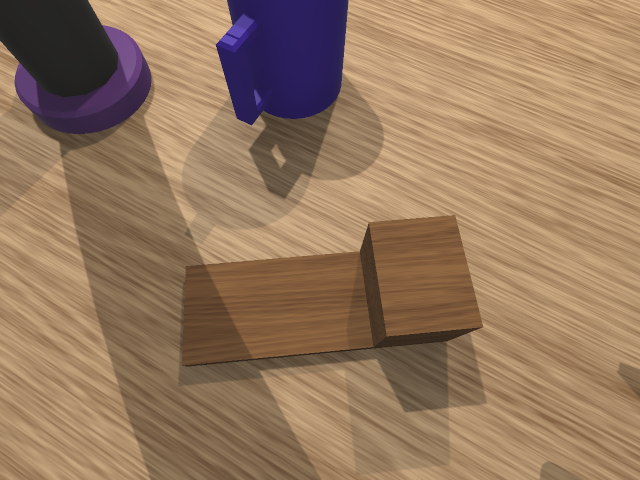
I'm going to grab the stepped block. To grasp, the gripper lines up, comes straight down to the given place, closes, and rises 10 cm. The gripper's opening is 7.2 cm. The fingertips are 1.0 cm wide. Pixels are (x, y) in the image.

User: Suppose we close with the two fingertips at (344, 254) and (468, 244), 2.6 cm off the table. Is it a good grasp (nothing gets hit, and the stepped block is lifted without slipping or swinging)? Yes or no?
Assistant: Yes
